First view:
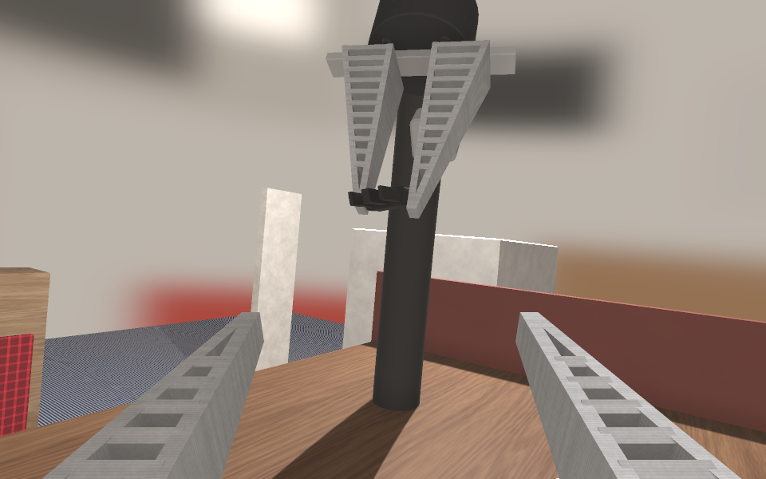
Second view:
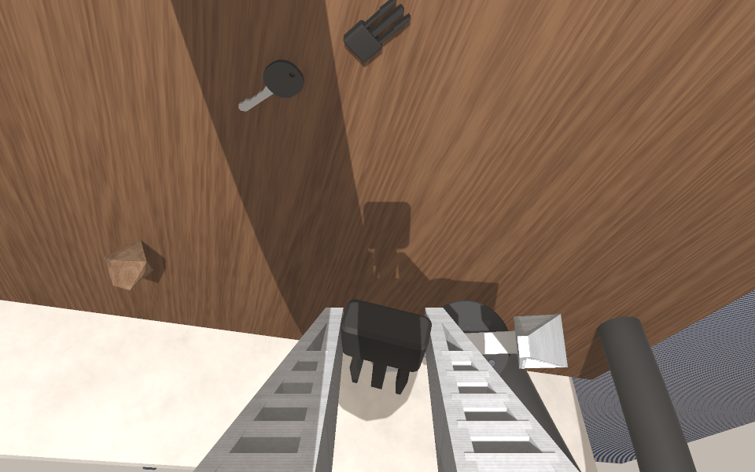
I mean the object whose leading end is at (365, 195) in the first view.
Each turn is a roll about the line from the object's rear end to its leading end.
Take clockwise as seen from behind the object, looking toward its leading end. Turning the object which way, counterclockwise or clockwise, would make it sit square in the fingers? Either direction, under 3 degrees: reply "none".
Counterclockwise
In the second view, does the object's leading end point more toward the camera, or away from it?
Away
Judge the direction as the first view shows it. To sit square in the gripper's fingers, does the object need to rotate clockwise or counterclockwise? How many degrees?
Clockwise, 14 degrees
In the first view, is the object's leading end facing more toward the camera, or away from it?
Toward
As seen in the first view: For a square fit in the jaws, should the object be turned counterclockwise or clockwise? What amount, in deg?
Clockwise, 14 degrees
